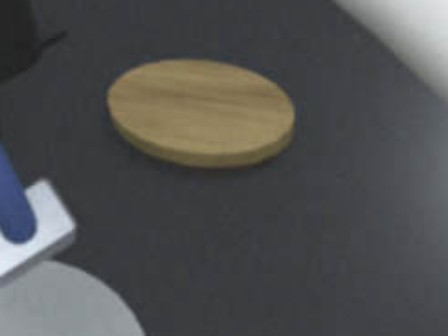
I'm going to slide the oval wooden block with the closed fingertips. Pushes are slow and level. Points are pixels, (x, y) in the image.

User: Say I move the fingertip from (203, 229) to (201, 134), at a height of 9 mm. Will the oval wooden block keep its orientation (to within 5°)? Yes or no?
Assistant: Yes
